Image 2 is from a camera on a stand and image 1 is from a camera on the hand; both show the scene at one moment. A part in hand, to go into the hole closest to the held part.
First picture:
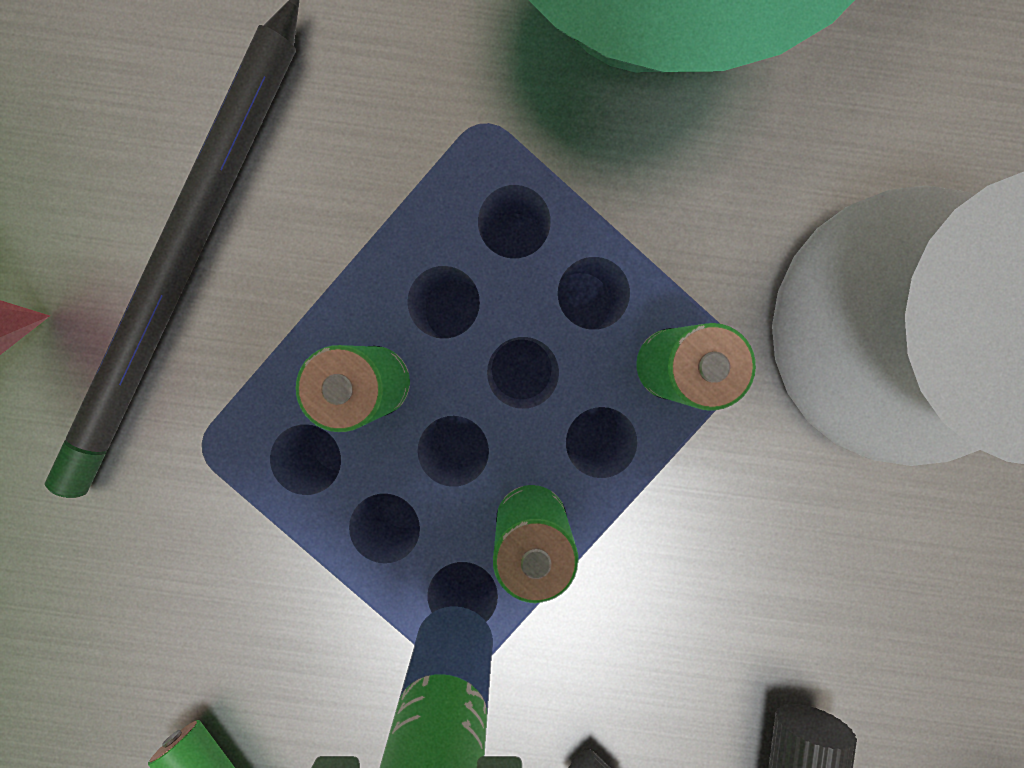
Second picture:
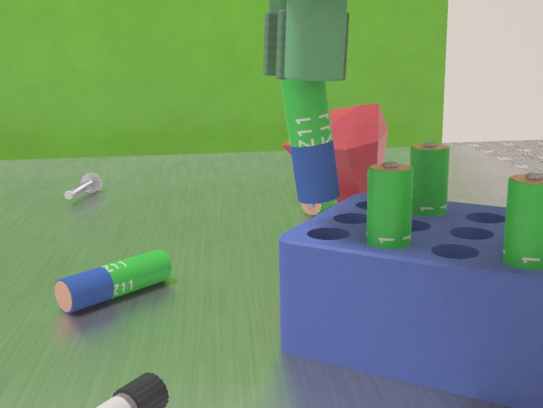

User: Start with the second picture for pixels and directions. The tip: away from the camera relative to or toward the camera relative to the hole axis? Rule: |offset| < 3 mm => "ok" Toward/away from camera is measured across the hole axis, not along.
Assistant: ok
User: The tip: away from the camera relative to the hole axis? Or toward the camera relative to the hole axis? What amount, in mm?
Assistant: 0.6 mm toward
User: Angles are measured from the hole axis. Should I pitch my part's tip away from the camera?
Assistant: No.
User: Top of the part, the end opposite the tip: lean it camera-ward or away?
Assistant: Away
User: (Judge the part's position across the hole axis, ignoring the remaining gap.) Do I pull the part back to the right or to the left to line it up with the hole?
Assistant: right
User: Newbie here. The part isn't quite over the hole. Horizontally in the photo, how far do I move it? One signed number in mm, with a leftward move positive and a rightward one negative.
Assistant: -3.1 mm
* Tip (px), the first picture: [455, 640]
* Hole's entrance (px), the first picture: [462, 596]
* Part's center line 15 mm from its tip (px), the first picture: [445, 695]
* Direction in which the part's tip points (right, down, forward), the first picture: [0.01, -0.19, 0.98]
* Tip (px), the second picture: [319, 198]
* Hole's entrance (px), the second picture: [328, 233]
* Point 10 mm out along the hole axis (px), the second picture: [328, 205]
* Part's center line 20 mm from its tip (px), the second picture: [311, 140]
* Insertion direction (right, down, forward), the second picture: [0.02, 0.97, 0.25]
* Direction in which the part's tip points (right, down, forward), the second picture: [0.15, 0.95, 0.26]
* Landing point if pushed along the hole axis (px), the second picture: [319, 234]
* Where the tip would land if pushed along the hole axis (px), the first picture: [461, 611]
